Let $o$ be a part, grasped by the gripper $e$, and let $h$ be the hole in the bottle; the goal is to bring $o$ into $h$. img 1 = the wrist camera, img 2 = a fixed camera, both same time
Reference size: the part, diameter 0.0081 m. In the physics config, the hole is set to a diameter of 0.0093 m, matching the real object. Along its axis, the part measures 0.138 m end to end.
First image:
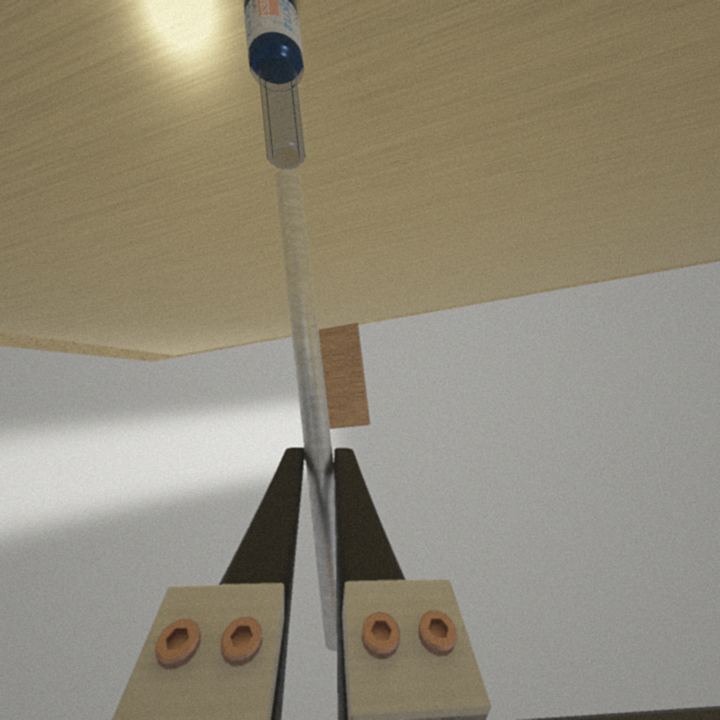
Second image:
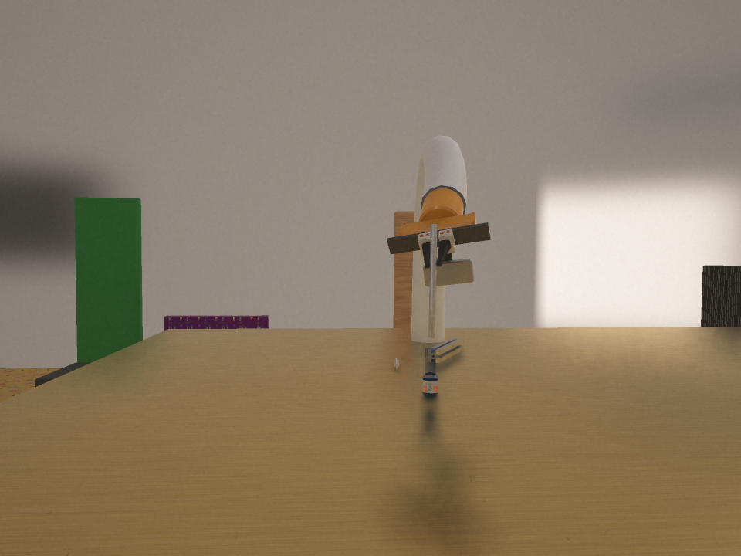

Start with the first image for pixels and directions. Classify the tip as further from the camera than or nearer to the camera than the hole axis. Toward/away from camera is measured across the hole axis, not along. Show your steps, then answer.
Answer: The first image: tip at (287, 177), hole at (286, 157)
The second image: tip at (431, 337), hole at (430, 348)
Let g be the gap along the axis, d the offset away from the first image's camera, and s the offset to the right in the first image
s ≈ -0.3 mm
In the first image it looks 5.5 mm out along the axis: 0.8 g + 0.61 d = 5.5
In the second image it looks 13.0 mm out along the axis: 0.98 g - 0.17 d - 0.04 s = 13.0
Solving: g = 12.1 mm, d = -6.8 mm
Answer: Nearer
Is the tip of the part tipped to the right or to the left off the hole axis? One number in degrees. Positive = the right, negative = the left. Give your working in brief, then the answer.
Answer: Tip at (287, 177)
50 mm back along its center line: (304, 330)
If it were straight, that would be at (303, 330)
The difference has a component of 1.4 px to the right
At about 3.33 px/mm, that's 1.4 / 3.33 = 0.4 mm
Its back end leans asin(0.4 / 50) = 0° that way
Answer: 0
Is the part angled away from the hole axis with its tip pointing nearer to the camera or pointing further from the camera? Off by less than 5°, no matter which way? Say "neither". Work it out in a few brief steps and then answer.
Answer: If it were straight, the part would be seen about 55° from end-on
It's seen about 55° from end-on
Its back end leans 55 - 55 = 0°
Answer: neither
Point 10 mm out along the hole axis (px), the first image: (289, 184)
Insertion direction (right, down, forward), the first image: [-0.12, -0.99, 0.11]
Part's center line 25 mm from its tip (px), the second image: (432, 317)
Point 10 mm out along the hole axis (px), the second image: (430, 340)
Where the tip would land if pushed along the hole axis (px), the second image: (431, 347)
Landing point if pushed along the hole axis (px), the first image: (283, 142)
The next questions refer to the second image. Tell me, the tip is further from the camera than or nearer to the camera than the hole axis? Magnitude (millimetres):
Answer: 6.6 mm further
